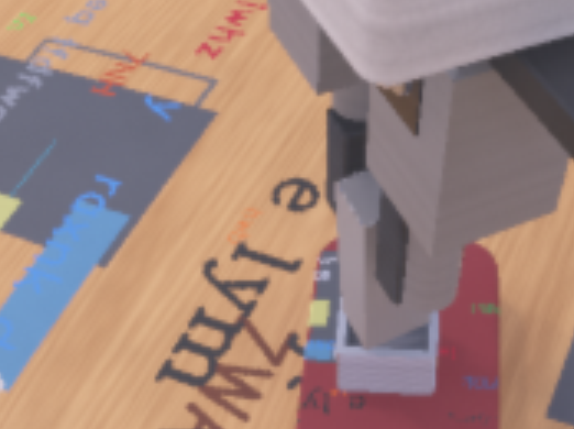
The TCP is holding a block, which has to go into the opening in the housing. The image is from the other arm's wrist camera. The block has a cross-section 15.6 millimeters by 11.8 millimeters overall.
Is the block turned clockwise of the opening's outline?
No.
